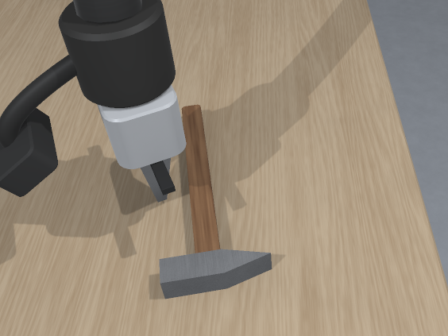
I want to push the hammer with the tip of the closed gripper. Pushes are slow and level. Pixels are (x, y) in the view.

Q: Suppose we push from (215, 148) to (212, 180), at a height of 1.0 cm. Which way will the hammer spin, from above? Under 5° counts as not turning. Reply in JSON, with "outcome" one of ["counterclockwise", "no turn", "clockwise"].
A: {"outcome": "no turn"}
